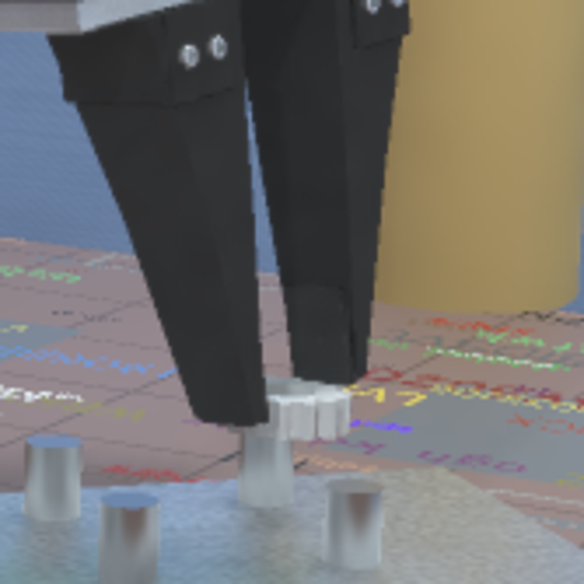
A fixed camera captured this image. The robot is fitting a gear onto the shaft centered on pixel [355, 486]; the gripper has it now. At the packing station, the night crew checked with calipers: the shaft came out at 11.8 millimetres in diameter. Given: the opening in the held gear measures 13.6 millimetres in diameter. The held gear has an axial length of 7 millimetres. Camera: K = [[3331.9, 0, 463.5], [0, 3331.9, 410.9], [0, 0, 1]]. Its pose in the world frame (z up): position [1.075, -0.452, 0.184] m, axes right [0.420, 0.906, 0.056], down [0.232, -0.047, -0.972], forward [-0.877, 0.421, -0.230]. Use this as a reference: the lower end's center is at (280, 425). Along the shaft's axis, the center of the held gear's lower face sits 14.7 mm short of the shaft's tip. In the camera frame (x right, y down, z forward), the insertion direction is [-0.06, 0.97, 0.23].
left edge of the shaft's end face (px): (325, 484)
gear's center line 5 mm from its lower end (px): (282, 400)
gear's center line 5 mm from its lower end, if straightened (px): (281, 401)
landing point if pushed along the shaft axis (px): (277, 497)

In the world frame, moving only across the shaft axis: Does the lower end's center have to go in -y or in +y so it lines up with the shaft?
+y

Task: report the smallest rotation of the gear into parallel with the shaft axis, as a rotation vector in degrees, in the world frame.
[2, 1, 0]

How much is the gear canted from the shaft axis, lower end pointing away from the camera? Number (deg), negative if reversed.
-2

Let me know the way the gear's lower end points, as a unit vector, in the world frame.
[0.02, -0.03, -1.00]

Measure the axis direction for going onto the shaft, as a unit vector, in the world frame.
[0.00, 0.00, -1.00]

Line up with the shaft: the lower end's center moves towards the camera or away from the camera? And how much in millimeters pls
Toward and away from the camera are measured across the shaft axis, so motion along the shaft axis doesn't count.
Can't tell exactly from this view: somewhere between 5.0 mm away and 17.0 mm away. A closer look or another angle would help.
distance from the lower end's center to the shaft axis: 19.3 mm
